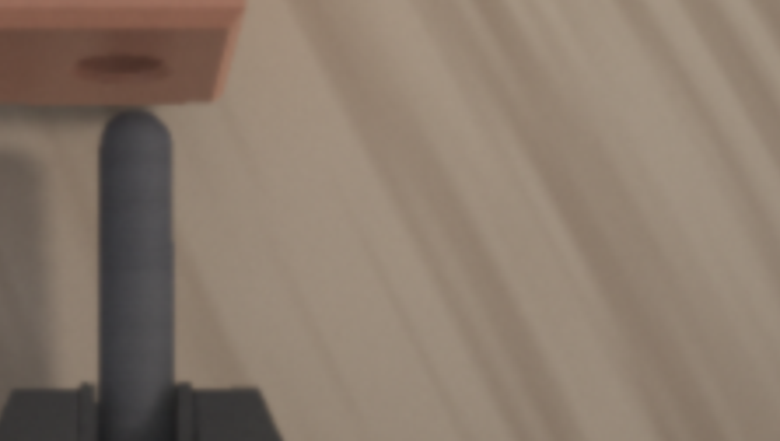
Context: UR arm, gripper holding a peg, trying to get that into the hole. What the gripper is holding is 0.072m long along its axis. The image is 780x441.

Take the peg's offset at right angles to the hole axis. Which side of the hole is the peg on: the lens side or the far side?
the far side

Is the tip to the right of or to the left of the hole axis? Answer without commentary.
Right
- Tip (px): (135, 110)
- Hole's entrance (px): (120, 70)
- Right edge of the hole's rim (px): (164, 70)
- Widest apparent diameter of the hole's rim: 87 px
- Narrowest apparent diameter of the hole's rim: 25 px
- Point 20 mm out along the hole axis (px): (120, 283)
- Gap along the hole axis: 2.2 mm
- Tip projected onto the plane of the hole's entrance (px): (135, 89)
